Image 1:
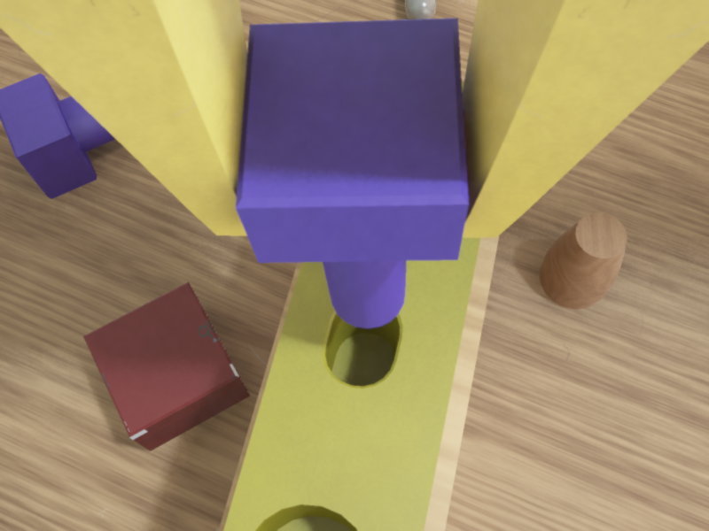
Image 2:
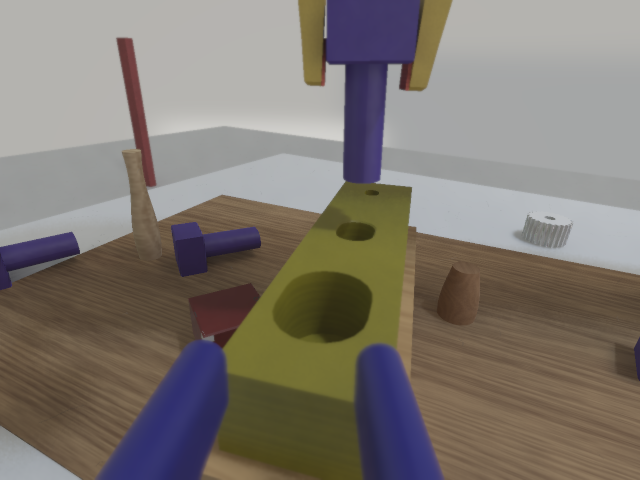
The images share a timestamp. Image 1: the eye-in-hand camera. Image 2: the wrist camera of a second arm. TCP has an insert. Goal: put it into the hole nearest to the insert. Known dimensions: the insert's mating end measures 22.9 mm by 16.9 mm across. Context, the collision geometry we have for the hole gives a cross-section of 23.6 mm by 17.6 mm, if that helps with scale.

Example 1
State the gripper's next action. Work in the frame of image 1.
Tilt the insert's top 2° to the right, pivoting on its tip. Roll it 13° clockwise, as seen from its top. Shift the insert 1 mm to the left and 6 mm toward the viewer. Then guide it straight in.
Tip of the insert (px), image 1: (367, 280)
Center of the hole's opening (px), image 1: (362, 340)
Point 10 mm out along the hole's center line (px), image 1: (362, 327)
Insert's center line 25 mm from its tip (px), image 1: (363, 232)
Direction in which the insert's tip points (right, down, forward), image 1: [0.06, 0.39, 0.92]
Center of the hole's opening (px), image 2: (355, 230)
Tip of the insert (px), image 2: (361, 176)
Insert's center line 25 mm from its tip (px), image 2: (363, 120)
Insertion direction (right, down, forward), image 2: [-0.03, 0.91, 0.42]
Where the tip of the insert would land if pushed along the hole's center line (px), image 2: (357, 224)
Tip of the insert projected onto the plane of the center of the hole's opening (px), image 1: (367, 316)
